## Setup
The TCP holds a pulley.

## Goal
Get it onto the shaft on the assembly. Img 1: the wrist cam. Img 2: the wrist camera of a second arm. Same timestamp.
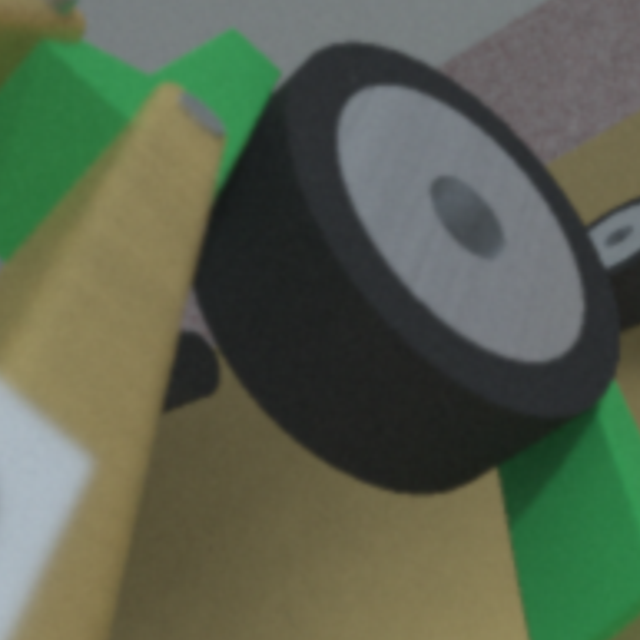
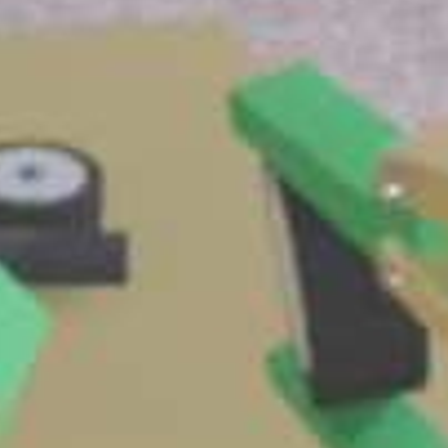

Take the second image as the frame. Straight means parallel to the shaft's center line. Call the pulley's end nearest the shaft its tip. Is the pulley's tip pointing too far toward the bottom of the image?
Yes
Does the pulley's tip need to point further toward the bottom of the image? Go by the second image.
No
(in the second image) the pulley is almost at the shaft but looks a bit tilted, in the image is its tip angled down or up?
its tip is angled down.
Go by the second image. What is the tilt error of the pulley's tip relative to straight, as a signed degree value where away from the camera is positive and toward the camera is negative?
+7°
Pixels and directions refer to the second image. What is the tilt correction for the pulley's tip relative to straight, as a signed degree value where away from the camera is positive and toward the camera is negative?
-7°
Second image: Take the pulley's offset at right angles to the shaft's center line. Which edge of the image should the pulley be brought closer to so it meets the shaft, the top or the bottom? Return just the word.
top
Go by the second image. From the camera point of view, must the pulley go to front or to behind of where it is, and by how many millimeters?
To behind, 2.0 mm
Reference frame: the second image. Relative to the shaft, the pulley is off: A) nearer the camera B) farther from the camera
A
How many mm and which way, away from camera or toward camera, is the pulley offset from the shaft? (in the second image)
2.0 mm toward the camera.
